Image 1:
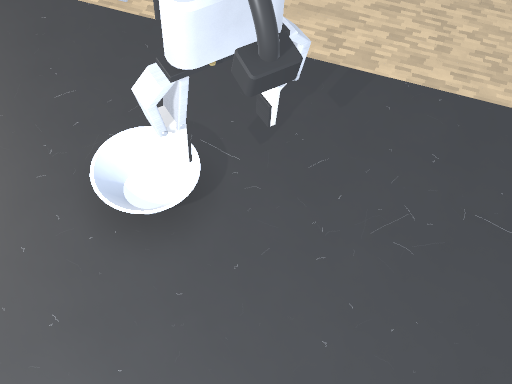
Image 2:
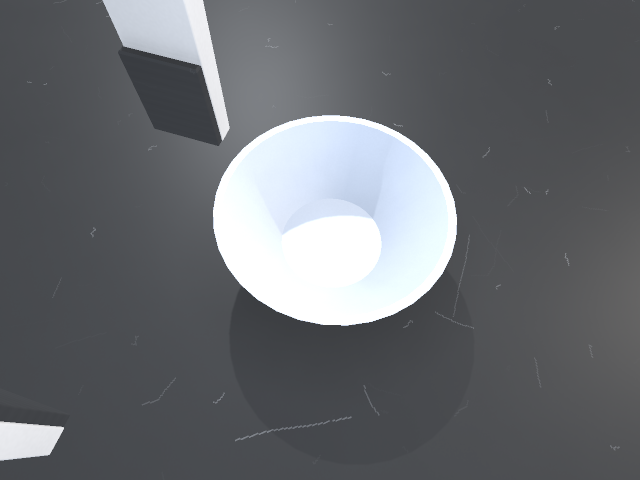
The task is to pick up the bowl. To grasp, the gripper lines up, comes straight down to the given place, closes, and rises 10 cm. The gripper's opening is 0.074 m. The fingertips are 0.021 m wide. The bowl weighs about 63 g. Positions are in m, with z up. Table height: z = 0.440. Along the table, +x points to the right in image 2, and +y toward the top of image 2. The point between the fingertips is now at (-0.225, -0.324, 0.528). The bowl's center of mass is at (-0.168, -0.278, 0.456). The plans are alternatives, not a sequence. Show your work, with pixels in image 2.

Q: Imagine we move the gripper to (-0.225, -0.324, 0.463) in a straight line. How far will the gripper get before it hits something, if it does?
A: Path of the gripper's tip: (120, 247) to (188, 320)
Height above the table: 0.088 m to 0.023 m
After 0.054 m, a finger hits the bowl at (214, 220).
Answer: About 0.054 m

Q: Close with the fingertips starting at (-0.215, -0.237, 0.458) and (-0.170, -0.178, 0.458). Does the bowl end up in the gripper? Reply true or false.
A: Open fingertips: (238, 153) and (327, 73)
Their height above the table: 0.018 m
Way in: clear.
Between the pads: nothing. They close 0.002 m to the side of it.
Answer: false
